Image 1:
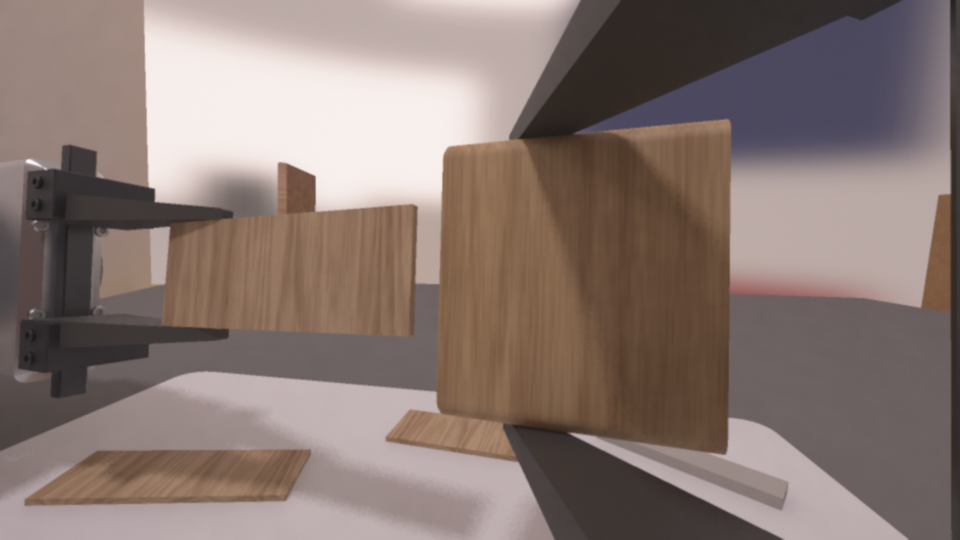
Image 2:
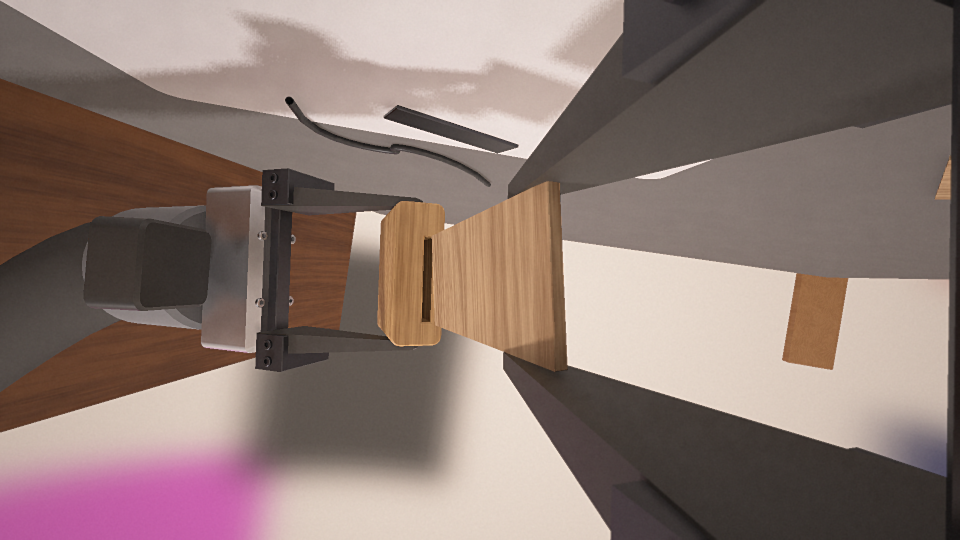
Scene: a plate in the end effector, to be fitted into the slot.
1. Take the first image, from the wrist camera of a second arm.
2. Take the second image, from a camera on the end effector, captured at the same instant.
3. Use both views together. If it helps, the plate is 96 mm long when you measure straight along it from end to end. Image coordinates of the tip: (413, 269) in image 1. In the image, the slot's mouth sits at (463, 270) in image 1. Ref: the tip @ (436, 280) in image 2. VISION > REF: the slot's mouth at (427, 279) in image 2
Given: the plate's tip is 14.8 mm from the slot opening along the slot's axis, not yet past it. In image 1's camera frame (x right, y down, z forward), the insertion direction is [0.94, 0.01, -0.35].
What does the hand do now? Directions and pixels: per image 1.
Twist the plate 4 degrees clockwise, as seen from its rear end. Then guide it straight in.
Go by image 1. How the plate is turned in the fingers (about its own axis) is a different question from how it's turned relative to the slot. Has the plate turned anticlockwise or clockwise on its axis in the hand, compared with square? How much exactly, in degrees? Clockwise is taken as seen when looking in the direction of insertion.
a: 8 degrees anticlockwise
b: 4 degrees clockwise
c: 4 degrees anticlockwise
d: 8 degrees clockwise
c
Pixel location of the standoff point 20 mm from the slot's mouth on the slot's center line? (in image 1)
(396, 269)
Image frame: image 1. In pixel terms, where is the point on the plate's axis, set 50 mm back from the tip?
(271, 272)
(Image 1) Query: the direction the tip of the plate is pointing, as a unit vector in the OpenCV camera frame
[0.94, -0.02, -0.35]
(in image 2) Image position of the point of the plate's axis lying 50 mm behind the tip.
(477, 278)
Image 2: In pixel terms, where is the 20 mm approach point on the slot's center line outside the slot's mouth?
(438, 280)
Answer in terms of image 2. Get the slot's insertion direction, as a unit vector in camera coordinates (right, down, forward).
[-0.33, 0.00, 0.95]
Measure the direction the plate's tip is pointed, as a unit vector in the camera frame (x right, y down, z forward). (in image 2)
[-0.33, 0.03, 0.94]
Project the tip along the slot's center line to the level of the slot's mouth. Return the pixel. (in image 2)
(428, 279)
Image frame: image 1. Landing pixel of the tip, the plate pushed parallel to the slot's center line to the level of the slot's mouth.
(464, 270)
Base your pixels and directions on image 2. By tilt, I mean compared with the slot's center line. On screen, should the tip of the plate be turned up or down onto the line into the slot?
up
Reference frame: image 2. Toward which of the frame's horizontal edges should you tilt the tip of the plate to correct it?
Toward the top edge
